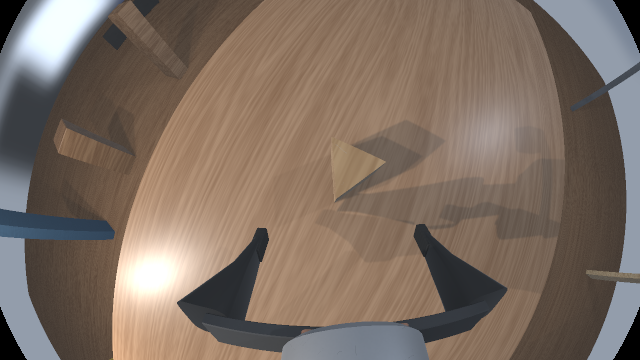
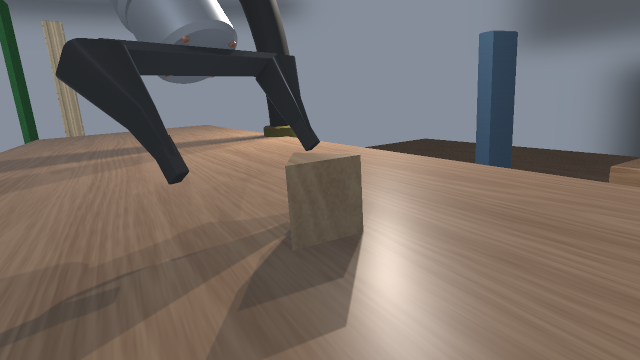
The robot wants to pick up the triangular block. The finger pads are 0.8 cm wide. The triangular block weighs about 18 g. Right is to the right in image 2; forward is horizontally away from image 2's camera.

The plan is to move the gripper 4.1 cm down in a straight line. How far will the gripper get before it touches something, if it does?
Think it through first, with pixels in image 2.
Path of the gripper's tip: [259, 159] to [265, 225]
Height above the table: 3.6 cm to -0.5 cm
After 3.4 cm, a finger hits the table at [181, 250].
Answer: About 3.4 cm
